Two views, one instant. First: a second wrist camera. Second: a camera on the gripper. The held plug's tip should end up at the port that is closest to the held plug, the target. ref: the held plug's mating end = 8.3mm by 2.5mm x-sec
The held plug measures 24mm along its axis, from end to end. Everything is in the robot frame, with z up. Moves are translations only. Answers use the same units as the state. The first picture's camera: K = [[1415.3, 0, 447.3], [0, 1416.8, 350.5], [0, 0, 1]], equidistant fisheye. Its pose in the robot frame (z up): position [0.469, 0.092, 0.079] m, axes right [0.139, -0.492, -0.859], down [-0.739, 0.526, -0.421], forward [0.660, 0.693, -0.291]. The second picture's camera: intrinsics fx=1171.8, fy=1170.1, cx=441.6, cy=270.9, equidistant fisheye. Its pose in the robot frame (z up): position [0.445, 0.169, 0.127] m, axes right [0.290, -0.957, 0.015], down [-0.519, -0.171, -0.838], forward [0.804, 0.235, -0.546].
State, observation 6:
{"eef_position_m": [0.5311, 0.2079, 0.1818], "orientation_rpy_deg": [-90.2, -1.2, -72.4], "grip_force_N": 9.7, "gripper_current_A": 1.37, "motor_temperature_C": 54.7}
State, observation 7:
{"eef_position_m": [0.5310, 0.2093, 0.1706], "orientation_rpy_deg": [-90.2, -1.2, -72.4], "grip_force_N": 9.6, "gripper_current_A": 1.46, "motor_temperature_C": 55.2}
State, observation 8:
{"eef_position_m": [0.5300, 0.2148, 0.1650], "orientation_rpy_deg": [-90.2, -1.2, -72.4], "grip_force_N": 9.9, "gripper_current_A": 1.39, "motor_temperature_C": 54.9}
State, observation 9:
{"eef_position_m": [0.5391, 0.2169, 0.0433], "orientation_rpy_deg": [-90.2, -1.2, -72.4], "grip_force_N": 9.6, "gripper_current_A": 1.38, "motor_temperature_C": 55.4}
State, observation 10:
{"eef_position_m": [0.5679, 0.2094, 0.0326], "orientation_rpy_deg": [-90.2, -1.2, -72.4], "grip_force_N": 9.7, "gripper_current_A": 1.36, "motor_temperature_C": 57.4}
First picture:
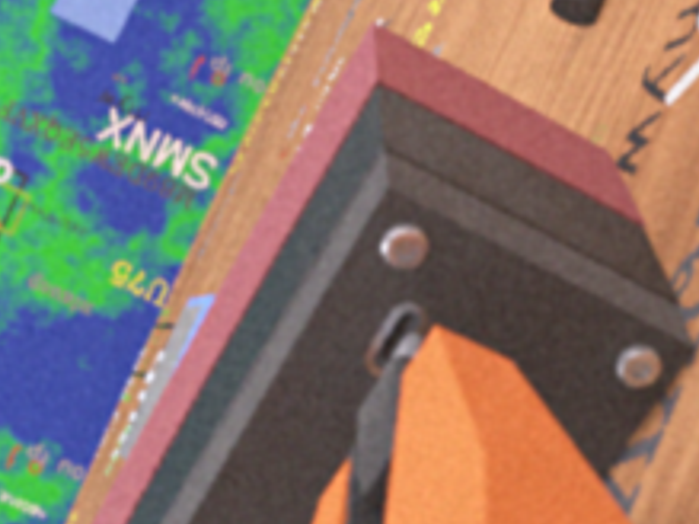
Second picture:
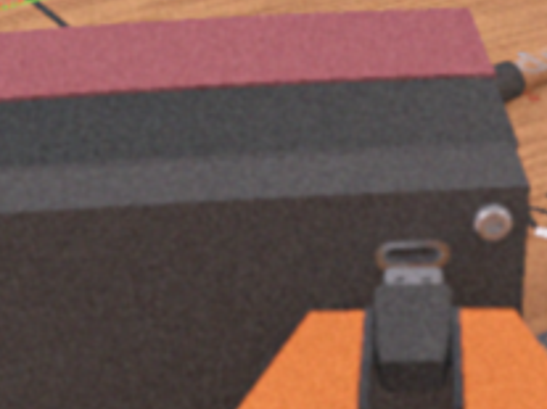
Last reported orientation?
[-90.2, -1.2, -72.4]

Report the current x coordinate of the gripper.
0.5679 m

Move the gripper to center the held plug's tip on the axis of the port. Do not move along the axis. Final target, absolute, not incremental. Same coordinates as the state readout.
[0.5680, 0.2092, 0.0333]
